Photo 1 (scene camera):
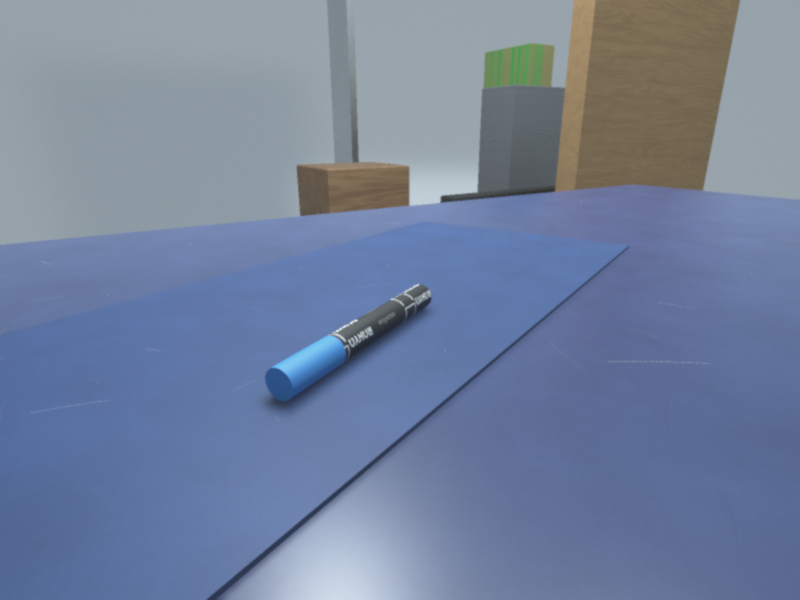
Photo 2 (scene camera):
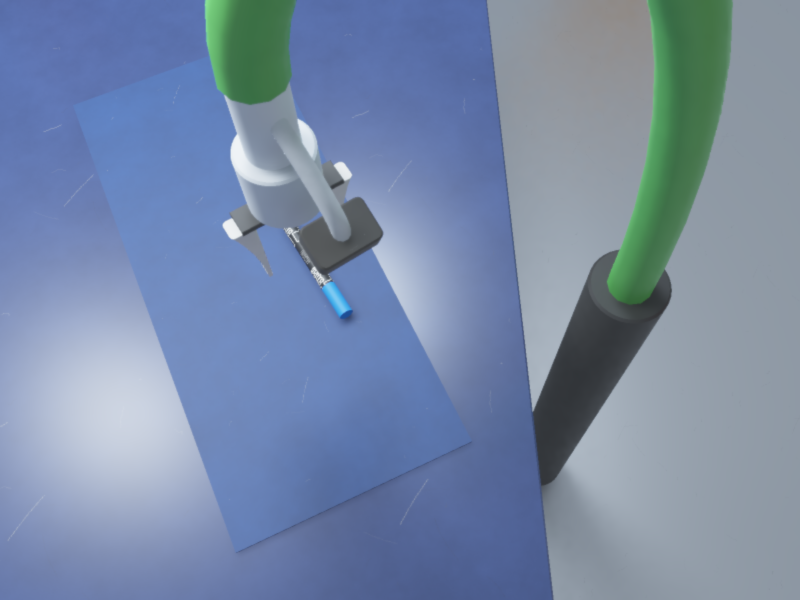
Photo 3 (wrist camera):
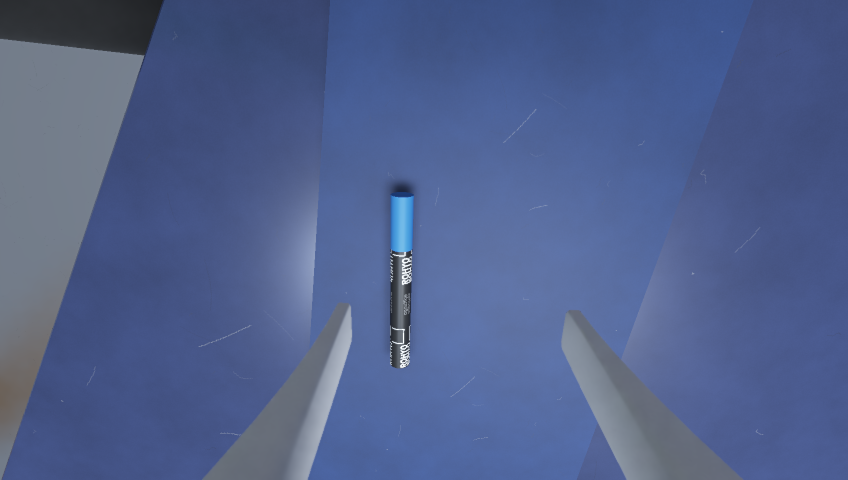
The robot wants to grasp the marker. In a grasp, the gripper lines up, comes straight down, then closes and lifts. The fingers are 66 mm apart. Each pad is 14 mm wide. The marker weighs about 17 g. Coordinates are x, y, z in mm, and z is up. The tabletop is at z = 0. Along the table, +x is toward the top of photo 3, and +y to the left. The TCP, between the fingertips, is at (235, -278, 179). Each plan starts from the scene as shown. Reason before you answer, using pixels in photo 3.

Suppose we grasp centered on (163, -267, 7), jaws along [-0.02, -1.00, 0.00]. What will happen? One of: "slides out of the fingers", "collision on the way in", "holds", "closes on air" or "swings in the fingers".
Open fingertips: (384, 284) and (471, 287)
Their height above the table: 7 mm
Way in: clear.
The fingers overlap it by 9 mm from their tips.
Width at the pads: 15 mm
Once gripped, the pads press on it head-on.
Weight: about 17 g
Center of mass: (400, 284), 1 mm horizontally from the middle of where it's gripped
The pads can hold that.
Answer: holds

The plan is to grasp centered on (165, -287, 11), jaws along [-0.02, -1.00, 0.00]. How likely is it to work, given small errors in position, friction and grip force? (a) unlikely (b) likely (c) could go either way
Open fingertips: (409, 285) and (497, 287)
Their height above the table: 11 mm
Way in: a finger hits the marker at (405, 281).
Answer: a

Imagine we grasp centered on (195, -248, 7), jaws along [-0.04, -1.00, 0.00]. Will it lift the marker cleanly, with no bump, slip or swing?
Open fingertips: (356, 245) and (446, 249)
Their height above the table: 7 mm
Way in: clear.
The fingers overlap it by 9 mm from their tips.
Width at the pads: 15 mm
Once gripped, the pads press on it head-on.
Weight: about 17 g
Center of mass: (400, 284), 30 mm horizontally from the middle of where it's gripped
The pads can hold that.
Answer: Yes.

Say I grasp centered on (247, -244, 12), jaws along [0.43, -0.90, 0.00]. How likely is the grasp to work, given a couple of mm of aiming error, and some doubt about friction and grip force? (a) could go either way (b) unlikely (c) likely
Open fingertips: (351, 198) and (437, 157)
Their height above the table: 12 mm
Way in: clear.
Between the pads: nothing. They close 3 mm to the side of it.
Answer: b

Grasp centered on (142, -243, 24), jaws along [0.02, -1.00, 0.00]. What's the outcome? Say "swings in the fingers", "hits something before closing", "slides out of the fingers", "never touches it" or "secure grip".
Open fingertips: (350, 322) and (439, 321)
Their height above the table: 24 mm
Way in: clear.
Between the pads: nothing. They close 8 mm short of it.
Answer: never touches it
